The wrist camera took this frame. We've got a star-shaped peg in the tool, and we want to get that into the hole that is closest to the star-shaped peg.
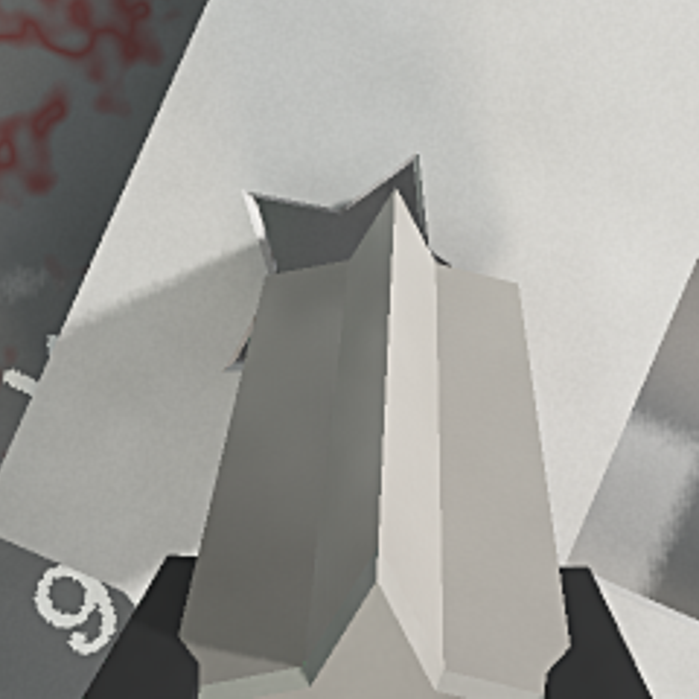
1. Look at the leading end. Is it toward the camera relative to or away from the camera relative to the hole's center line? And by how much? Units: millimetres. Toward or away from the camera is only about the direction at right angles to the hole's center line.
Away, 2.2 mm
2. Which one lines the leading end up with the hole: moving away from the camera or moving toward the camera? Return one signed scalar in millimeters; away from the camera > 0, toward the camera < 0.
-2.2
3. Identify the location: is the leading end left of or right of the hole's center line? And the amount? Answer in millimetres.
Right, 5.5 mm
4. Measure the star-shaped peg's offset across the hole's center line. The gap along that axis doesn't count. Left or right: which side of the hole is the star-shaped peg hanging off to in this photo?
right
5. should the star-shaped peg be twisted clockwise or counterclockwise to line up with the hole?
clockwise
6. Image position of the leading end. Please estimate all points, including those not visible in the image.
[390, 317]
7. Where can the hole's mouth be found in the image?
[356, 292]
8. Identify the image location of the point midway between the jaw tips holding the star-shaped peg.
[376, 608]
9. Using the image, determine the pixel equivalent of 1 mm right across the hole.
6.6
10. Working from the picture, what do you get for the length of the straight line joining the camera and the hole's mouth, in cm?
26.0 cm
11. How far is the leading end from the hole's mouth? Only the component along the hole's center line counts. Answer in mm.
2.7 mm
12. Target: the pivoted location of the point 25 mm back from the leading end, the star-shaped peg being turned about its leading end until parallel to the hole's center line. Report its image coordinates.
[386, 401]
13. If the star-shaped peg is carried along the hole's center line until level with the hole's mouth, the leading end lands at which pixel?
[390, 309]
